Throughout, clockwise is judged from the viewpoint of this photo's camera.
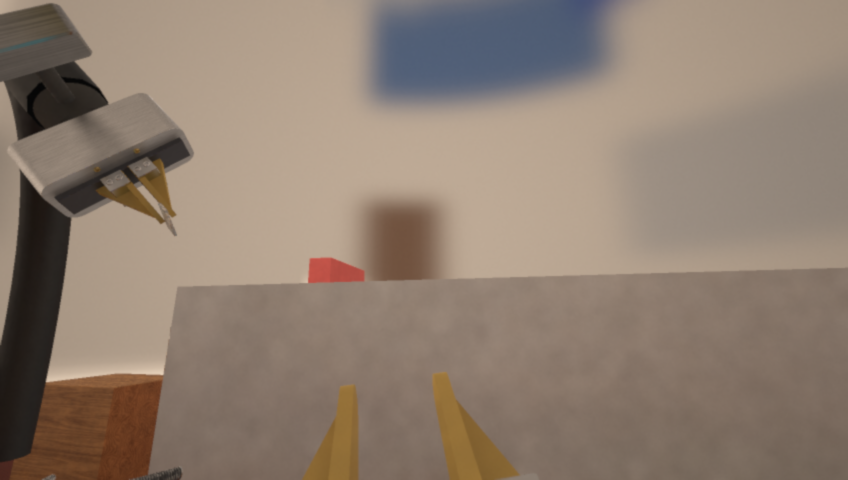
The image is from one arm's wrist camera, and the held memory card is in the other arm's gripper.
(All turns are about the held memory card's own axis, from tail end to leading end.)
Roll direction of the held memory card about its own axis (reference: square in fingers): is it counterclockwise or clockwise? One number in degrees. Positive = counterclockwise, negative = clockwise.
-16
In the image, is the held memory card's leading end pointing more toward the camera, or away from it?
toward
